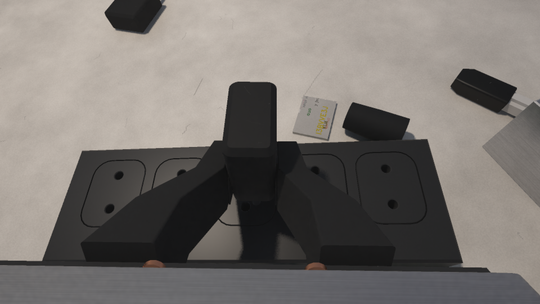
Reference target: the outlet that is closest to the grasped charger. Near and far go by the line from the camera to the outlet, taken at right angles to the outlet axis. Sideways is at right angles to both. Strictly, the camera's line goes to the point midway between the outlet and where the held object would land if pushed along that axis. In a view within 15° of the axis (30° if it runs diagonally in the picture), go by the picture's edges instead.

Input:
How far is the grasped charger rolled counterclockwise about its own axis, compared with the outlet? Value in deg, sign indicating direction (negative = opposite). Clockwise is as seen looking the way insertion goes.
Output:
0
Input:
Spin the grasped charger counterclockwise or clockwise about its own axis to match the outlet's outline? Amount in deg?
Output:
0 deg
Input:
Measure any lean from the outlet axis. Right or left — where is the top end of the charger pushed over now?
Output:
It is pushed over to the right.
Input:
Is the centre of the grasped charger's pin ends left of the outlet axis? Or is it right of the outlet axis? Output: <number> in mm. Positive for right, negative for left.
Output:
6
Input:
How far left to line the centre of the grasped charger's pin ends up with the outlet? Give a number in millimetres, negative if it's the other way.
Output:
6
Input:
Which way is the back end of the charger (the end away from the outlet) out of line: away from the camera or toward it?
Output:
Away from the camera
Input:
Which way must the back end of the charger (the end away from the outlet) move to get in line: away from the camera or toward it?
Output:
Toward it
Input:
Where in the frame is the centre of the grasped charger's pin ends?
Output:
(257, 184)
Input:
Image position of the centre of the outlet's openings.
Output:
(246, 188)
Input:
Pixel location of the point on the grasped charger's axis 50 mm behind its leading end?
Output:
(251, 124)
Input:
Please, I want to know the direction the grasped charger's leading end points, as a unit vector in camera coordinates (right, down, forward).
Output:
[0.00, 0.53, 0.85]
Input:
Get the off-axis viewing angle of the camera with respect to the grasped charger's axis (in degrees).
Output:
26 deg
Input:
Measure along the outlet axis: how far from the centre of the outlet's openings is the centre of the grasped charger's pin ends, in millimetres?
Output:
3 mm
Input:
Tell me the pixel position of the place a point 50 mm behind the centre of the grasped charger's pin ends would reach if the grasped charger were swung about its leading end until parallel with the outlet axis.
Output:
(239, 132)
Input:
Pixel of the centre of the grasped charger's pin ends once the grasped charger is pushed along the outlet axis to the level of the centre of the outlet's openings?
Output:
(257, 186)
